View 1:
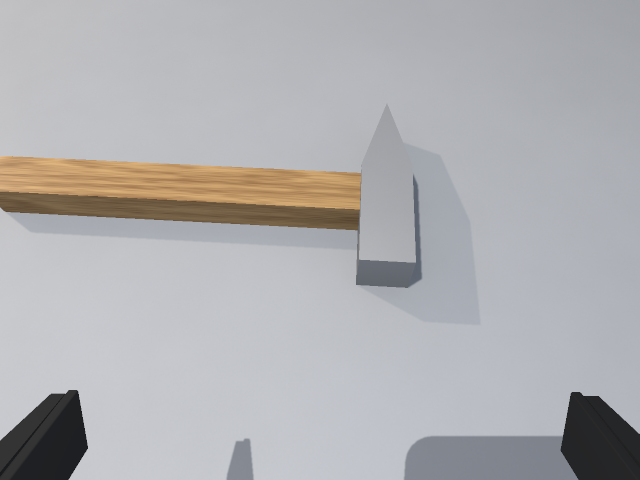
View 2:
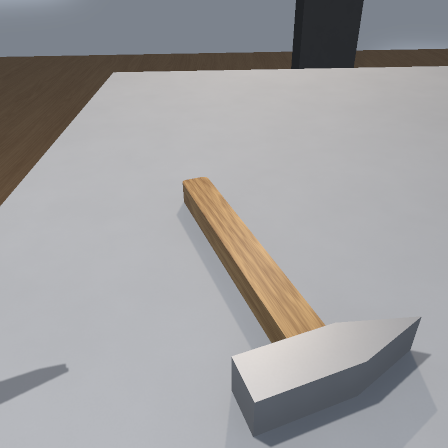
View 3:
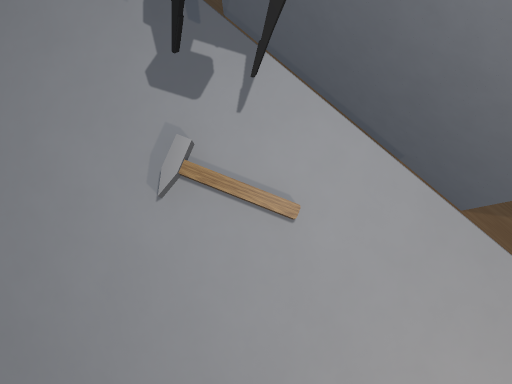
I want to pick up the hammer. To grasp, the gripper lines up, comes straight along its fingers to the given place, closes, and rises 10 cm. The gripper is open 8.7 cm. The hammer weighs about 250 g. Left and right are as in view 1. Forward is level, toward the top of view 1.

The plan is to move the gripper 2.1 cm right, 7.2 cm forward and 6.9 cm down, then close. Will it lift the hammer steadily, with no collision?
No.
